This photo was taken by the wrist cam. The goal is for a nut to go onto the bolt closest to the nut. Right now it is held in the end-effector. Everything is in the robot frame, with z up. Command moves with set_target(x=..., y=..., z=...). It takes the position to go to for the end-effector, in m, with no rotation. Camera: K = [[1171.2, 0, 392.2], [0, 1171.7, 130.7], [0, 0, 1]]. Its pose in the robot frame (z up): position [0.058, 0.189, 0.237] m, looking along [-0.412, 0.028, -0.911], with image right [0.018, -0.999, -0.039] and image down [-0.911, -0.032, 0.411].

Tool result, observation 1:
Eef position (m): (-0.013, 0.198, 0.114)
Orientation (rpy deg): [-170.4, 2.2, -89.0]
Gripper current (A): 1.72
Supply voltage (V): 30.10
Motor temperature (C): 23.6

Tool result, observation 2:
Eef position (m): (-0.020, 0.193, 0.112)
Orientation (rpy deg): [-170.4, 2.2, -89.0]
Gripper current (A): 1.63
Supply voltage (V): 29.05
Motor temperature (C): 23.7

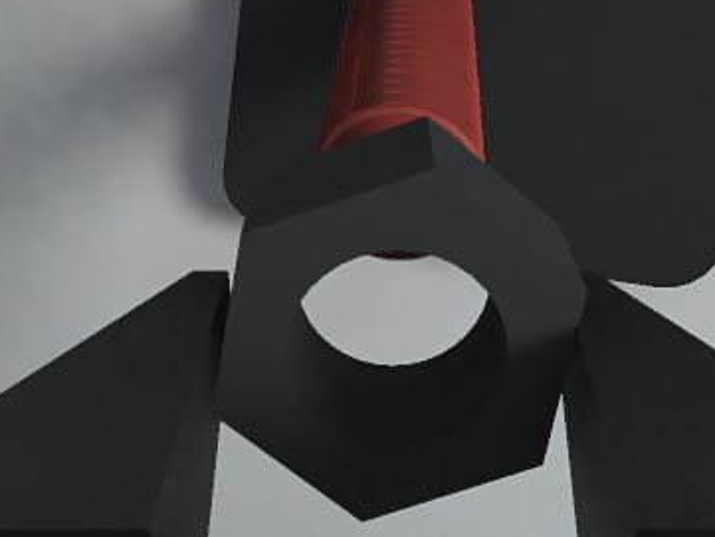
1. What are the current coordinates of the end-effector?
(-0.020, 0.193, 0.112)
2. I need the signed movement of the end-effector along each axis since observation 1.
(-0.007, -0.005, -0.002)
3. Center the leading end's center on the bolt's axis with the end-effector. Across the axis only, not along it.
set_target(x=-0.012, y=0.193, z=0.112)
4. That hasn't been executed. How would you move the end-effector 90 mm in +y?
set_target(x=-0.020, y=0.283, z=0.112)
